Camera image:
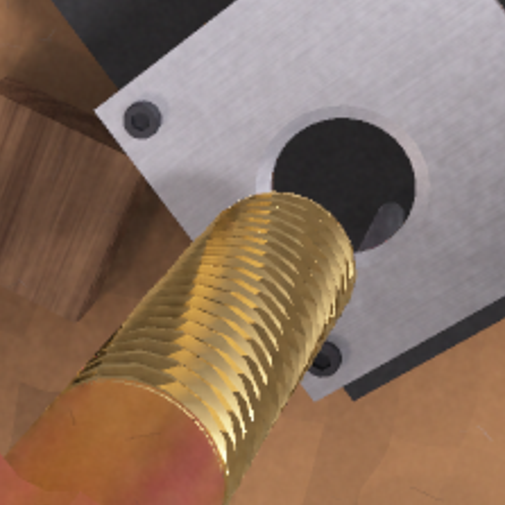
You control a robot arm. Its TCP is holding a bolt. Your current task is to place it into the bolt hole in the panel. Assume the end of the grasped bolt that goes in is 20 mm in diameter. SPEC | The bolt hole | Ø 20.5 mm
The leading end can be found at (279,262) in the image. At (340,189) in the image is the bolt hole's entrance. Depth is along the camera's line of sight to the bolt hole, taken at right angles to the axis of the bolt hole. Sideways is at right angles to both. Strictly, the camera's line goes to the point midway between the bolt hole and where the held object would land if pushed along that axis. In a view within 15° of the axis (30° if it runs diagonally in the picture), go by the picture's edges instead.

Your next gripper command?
Shift the bolt 1.9 mm right and 1.0 mm closer to the camera. Then push it straight in.

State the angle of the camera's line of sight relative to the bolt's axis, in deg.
24

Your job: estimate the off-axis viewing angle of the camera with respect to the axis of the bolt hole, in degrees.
19

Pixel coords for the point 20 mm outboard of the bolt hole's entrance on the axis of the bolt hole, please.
(314,233)

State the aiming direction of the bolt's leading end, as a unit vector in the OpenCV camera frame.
[0.45, -0.41, 0.80]

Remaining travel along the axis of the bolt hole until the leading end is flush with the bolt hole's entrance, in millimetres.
32.2 mm

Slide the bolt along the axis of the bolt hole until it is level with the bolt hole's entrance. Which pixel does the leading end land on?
(325,188)
